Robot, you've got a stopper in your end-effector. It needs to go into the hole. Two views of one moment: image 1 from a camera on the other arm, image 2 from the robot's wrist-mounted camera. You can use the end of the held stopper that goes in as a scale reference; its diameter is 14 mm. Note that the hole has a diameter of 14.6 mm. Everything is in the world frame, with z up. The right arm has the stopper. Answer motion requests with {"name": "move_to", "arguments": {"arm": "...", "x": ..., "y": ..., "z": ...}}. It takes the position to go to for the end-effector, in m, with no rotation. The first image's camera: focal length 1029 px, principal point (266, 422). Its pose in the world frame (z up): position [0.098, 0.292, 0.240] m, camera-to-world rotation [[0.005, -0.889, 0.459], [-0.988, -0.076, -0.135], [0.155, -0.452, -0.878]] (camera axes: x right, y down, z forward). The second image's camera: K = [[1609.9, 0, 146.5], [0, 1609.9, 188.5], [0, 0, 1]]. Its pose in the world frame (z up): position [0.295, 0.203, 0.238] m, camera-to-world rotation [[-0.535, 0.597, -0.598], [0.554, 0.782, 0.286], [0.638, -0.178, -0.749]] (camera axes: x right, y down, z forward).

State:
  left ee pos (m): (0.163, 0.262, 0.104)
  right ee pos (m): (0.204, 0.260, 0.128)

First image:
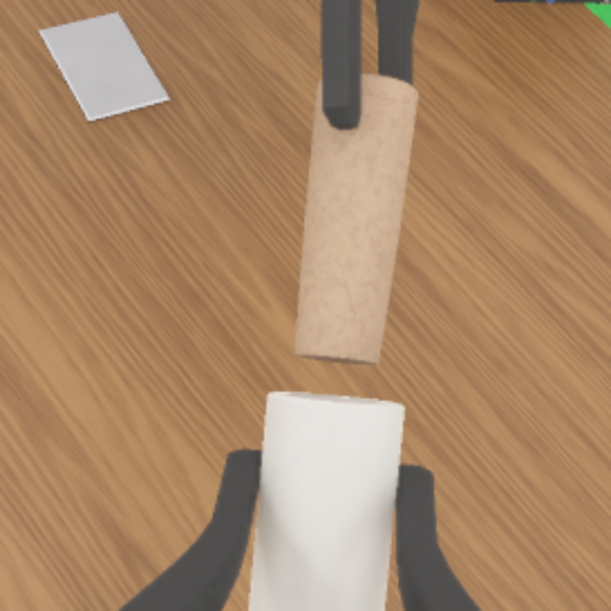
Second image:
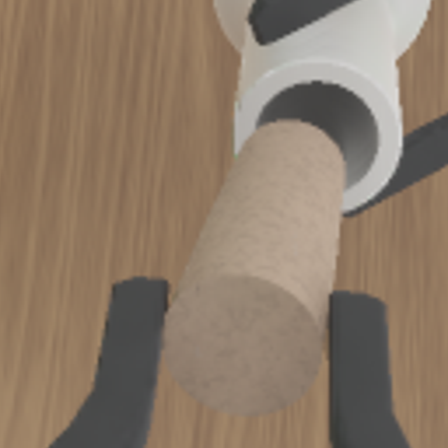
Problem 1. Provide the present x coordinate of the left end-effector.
0.163 m
